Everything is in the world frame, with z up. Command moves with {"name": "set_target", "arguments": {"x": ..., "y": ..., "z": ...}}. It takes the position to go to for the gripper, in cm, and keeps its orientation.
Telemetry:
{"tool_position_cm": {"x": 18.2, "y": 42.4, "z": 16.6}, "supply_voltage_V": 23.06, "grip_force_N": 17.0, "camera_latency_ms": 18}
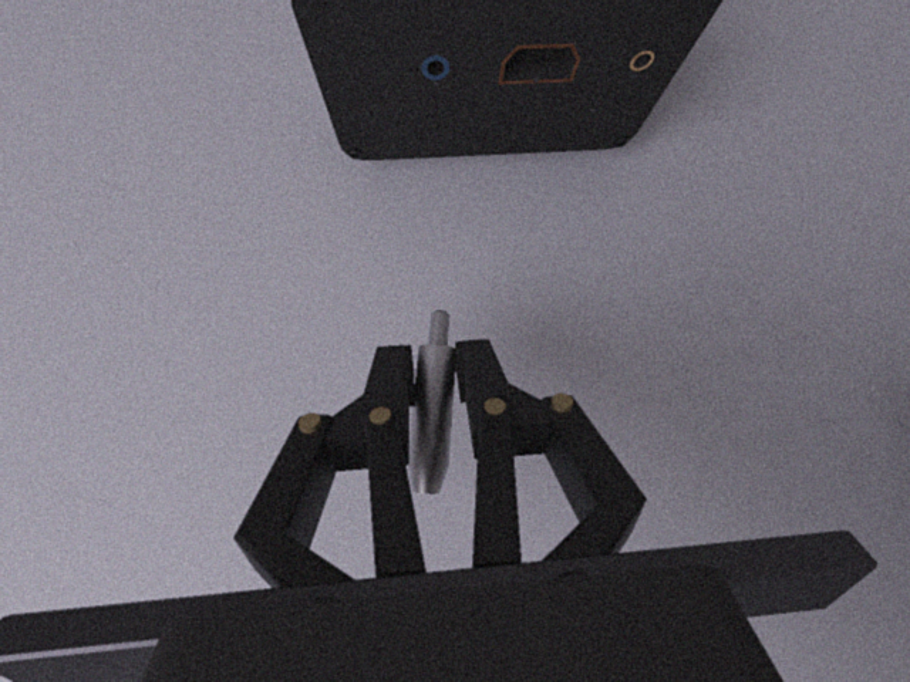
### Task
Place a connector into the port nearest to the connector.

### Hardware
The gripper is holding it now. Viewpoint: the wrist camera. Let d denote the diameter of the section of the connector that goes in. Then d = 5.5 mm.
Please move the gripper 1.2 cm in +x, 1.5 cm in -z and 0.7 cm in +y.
{"name": "set_target", "arguments": {"x": 19.4, "y": 43.1, "z": 15.1}}
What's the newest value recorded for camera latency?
18 ms
